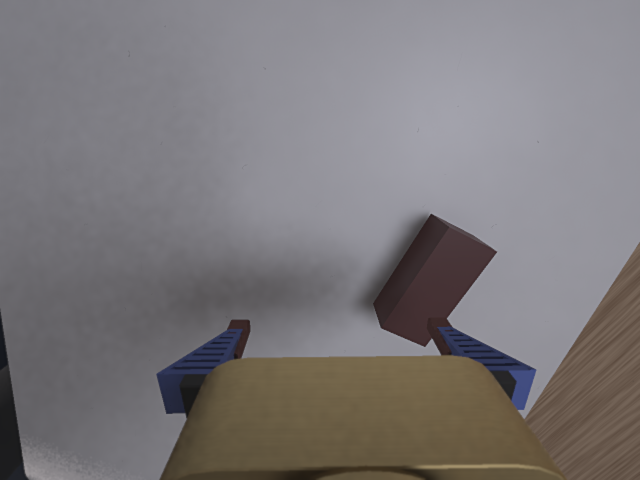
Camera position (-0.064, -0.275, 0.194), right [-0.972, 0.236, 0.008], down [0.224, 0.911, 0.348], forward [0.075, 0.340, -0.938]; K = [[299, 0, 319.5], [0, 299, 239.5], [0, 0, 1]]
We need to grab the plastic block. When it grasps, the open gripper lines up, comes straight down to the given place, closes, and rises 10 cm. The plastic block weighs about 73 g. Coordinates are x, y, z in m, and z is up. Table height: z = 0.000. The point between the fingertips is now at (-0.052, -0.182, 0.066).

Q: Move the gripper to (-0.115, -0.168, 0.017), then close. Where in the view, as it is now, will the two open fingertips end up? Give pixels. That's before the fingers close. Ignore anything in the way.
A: (362, 277) and (498, 276)

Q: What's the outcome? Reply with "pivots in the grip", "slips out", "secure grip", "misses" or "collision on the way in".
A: secure grip

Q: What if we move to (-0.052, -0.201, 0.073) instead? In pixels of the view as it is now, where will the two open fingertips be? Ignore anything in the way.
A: (234, 300) and (427, 298)

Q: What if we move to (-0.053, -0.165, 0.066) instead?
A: (262, 350) and (432, 348)
